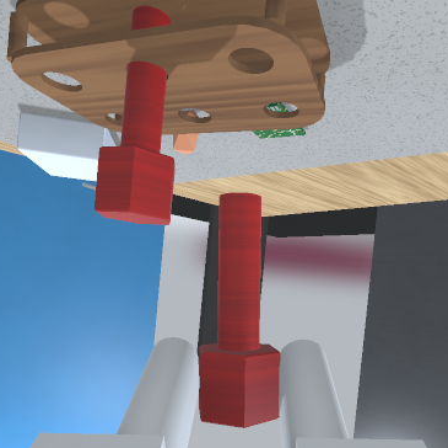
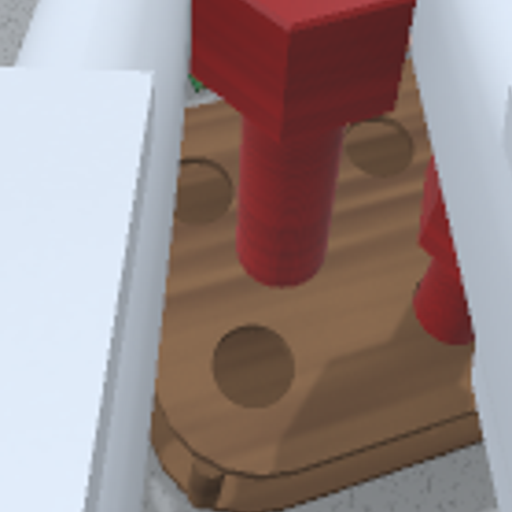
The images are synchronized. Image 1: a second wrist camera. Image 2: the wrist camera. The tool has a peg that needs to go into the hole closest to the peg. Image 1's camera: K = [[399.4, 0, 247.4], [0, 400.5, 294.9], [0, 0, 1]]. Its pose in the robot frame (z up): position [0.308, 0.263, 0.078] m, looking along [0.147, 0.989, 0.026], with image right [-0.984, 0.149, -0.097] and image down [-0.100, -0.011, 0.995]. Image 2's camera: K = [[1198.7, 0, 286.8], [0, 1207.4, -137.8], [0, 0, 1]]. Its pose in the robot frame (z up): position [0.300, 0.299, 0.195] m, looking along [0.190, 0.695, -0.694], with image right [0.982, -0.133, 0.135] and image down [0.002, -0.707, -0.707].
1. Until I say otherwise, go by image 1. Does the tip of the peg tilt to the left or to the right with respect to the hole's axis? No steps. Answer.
Left
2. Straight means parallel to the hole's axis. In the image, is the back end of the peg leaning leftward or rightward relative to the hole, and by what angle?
Rightward, 4.8°
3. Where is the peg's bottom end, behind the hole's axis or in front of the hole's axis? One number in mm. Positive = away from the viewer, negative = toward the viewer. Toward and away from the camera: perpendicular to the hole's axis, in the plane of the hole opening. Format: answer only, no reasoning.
-0.1
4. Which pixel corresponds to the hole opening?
(250, 61)
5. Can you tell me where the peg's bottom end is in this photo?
(240, 197)
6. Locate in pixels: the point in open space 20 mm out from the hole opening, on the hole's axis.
(243, 135)
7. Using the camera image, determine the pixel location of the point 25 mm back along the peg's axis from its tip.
(239, 288)
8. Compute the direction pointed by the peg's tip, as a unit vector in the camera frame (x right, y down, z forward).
[0.01, -1.00, -0.03]
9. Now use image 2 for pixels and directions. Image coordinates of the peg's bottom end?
(281, 244)
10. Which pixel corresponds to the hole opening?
(253, 365)
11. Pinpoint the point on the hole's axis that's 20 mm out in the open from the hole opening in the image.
(270, 304)
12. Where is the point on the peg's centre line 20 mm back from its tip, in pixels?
(289, 159)
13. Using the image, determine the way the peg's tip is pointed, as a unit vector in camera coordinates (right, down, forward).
[-0.05, 0.71, 0.70]
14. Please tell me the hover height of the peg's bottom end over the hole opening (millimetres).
36.6
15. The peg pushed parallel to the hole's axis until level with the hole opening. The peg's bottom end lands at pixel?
(249, 365)
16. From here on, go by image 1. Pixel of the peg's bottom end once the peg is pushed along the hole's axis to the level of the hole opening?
(253, 61)
